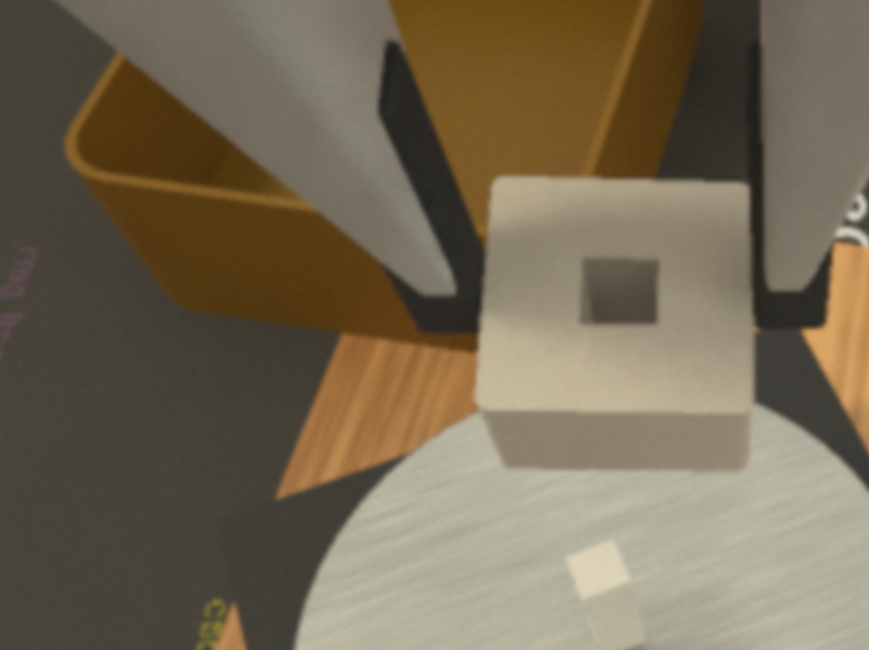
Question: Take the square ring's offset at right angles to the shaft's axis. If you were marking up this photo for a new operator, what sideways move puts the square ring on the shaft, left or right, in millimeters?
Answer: Left, 11 mm

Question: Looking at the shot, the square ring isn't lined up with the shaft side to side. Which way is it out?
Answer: Right

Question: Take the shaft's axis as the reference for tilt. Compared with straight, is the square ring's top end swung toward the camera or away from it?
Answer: The top end is swung toward the camera.

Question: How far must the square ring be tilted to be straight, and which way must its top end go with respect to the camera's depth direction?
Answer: 8 degrees, top end away from the camera

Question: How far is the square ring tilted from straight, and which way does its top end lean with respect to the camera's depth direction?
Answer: 8 degrees, top end toward the camera

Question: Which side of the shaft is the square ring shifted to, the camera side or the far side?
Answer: The far side, 5 mm.

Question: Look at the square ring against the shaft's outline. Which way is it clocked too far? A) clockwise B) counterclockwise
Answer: A

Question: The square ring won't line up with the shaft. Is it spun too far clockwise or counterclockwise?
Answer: It's spun 23° too far clockwise.
